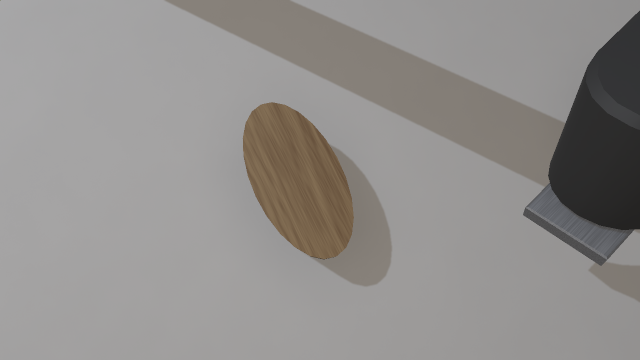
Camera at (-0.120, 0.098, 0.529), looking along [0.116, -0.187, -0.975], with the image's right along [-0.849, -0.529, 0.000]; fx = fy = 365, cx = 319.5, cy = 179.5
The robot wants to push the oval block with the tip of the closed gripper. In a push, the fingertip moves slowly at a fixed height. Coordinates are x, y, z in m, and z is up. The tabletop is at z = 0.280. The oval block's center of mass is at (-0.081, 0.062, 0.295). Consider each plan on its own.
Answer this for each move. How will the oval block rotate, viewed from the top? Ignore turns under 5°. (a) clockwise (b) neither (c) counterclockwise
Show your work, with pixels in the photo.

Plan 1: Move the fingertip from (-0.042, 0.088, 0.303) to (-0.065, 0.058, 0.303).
Center of mass: (298, 182)
Path: (223, 181) to (279, 160)
Looking along the push, its line passes 0.016 m left of the center of mass.
Pushing on the left turns it clockwise.
Answer: a

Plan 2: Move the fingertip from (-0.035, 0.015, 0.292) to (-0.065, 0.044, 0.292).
Center of mass: (298, 182)
Path: (280, 93) to (292, 148)
Looking along the push, its line passes 0.001 m left of the center of mass.
That leaves almost no lever to turn it.
Answer: b

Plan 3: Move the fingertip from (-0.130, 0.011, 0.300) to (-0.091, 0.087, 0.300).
Center of mass: (298, 182)
Path: (403, 154) to (289, 220)
Looking along the push, its line passes 0.020 m left of the center of mass.
Pushing on the left turns it clockwise.
Answer: a

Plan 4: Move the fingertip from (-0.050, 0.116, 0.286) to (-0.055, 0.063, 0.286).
Center of mass: (298, 182)
Path: (215, 228) to (266, 166)
Looking along the push, its line passes 0.026 m left of the center of mass.
Pushing on the left turns it clockwise.
Answer: a

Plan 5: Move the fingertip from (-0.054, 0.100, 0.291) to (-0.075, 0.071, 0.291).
Center of mass: (298, 182)
Path: (233, 209) to (283, 189)
The line of the push goes through the center of mass.
That leaves almost no lever to turn it.
Answer: b

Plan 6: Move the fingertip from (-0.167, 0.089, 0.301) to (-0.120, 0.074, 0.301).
Center of mass: (298, 182)
Path: (394, 290) to (339, 228)
The line of the push goes through the center of mass.
That leaves almost no lever to turn it.
Answer: b
